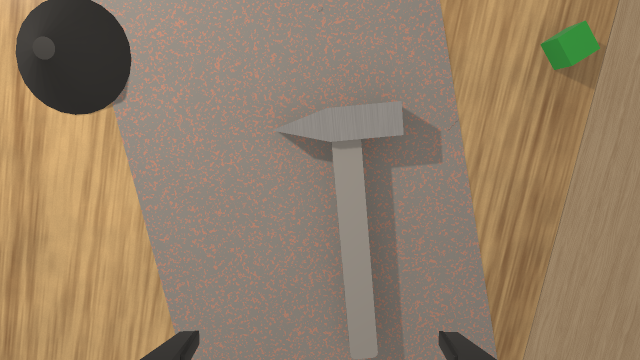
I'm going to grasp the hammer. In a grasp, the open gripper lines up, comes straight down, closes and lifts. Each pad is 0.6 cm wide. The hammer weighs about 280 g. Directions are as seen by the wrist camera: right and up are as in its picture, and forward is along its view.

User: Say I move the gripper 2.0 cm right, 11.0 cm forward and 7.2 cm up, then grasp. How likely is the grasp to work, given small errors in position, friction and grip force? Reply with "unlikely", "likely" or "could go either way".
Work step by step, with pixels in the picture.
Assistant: Open fingertips: (275, 170) and (420, 170)
Their height above the table: 1.0 cm
Way in: clear.
The fingers overlap it by 0.6 cm from their tips.
Width at the pads: 1.9 cm
Once gripped, the pads press on it about 5° from head-on.
Weight: about 280 g
Center of mass: (349, 137), 2.3 cm horizontally from the middle of where it's gripped
The pads can hold that.
Answer: likely
